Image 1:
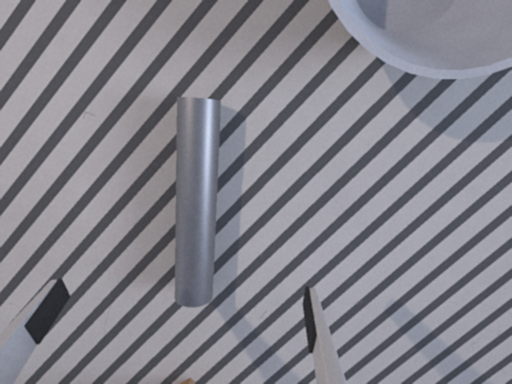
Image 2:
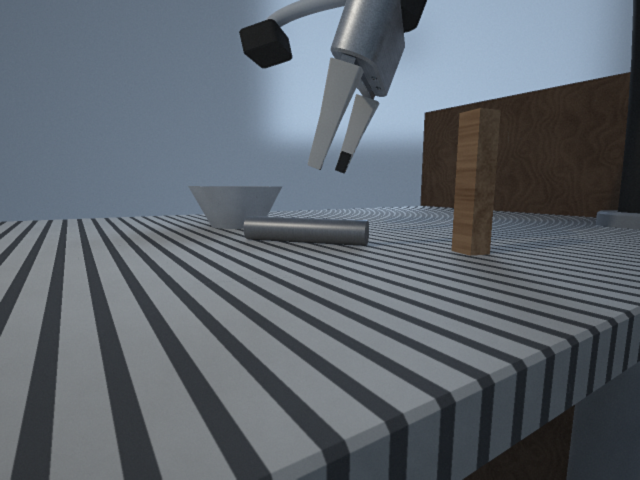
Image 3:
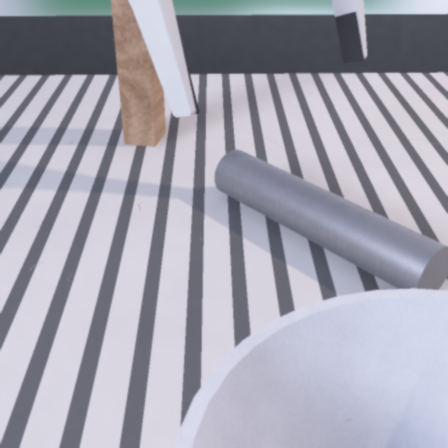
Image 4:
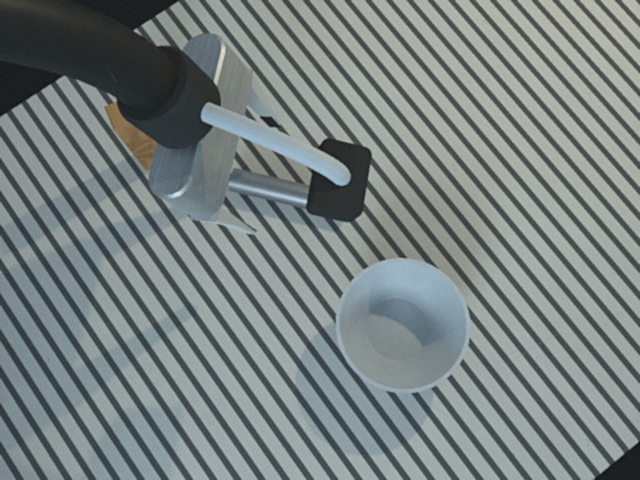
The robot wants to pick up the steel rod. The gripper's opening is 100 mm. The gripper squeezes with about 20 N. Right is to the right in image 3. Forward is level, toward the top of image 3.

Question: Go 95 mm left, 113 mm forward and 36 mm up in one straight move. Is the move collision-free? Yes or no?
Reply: Yes
